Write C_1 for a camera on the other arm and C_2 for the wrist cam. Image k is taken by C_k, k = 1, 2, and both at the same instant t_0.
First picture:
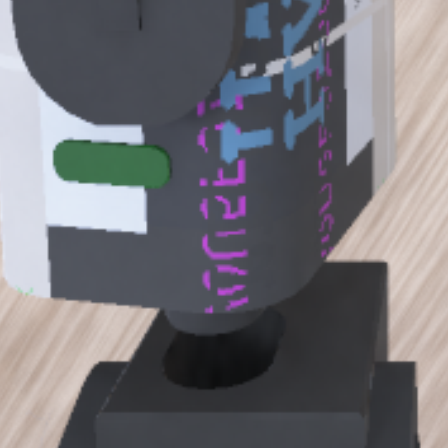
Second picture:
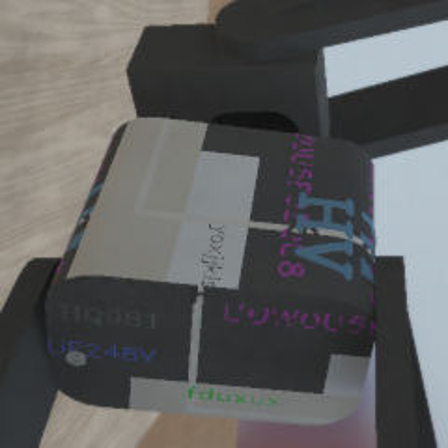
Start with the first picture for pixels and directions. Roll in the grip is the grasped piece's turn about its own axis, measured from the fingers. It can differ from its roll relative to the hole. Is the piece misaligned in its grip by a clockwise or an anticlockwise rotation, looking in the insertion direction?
Clockwise

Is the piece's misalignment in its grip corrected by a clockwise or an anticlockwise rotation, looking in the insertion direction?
Anticlockwise

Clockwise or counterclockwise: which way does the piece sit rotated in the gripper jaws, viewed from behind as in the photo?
Clockwise

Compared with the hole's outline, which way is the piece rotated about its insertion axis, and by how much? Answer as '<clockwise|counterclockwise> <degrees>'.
clockwise 11

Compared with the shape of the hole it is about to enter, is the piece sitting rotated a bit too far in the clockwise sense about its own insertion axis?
Yes
